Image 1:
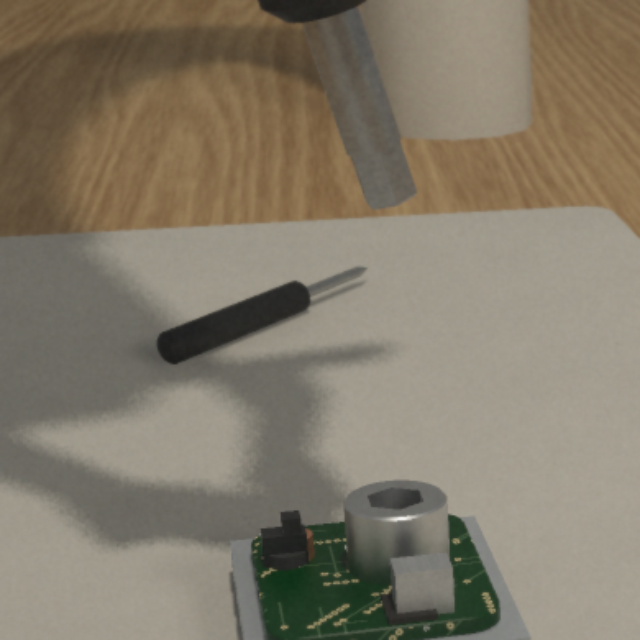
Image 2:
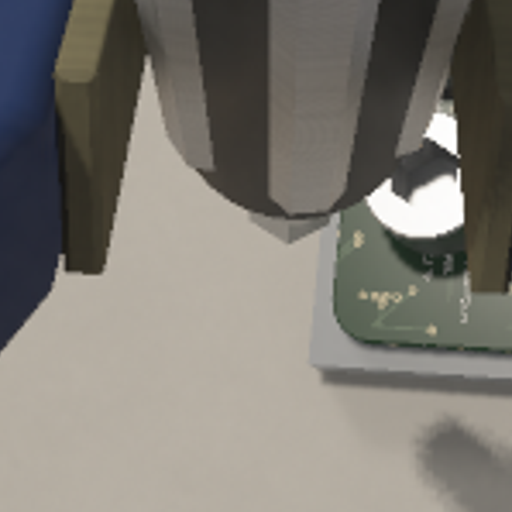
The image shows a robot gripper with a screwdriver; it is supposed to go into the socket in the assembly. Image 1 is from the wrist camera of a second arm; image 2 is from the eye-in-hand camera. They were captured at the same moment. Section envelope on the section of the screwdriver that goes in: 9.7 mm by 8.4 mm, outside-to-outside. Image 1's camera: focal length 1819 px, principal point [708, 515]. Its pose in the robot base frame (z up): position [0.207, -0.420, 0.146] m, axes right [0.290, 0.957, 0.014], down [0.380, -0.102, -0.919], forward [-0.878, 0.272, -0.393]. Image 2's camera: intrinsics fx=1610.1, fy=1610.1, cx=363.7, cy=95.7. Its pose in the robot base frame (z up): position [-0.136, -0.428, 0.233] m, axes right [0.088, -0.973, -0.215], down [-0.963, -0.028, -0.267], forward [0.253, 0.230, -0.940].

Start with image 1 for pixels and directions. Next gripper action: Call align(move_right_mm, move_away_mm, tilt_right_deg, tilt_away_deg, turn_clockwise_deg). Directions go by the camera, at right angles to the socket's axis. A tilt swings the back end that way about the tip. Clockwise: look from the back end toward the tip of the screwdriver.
align(-2.4, -14.7, 15, 5, 3)
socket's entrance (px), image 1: [395, 498]
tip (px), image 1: [392, 199]
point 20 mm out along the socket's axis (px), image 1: [389, 390]
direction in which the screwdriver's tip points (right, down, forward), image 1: [0.23, 0.84, 0.49]
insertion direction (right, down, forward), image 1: [-0.01, 0.92, 0.39]
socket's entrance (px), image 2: [424, 173]
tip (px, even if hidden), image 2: [290, 201]
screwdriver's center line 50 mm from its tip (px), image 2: [298, 48]
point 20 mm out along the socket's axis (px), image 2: [395, 138]
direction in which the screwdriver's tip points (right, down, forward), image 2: [-0.06, 0.29, 0.95]
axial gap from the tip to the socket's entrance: 49.5 mm
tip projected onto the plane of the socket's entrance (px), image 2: [385, 276]
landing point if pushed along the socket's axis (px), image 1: [407, 467]
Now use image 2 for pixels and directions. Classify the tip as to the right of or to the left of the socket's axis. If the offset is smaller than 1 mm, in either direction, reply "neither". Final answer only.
left
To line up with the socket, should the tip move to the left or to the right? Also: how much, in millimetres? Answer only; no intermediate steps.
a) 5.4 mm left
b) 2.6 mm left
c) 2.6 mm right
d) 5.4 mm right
d
